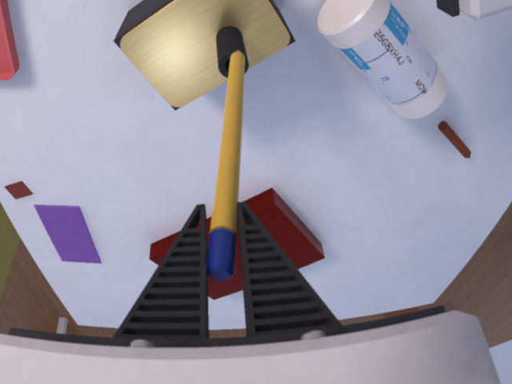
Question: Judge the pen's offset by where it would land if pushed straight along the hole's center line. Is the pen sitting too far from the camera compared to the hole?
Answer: No
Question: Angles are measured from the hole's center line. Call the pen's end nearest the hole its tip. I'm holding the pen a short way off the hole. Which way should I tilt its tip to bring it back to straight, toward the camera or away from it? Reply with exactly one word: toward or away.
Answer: toward
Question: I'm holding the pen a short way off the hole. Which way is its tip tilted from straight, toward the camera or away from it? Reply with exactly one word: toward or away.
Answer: away
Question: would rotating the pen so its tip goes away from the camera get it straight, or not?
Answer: no
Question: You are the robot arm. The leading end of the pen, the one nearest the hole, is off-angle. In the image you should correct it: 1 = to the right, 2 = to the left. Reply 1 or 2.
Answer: 2
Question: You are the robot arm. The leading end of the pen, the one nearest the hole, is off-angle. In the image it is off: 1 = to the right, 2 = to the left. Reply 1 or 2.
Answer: 1
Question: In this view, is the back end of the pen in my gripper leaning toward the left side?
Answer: Yes
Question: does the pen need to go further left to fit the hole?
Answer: yes
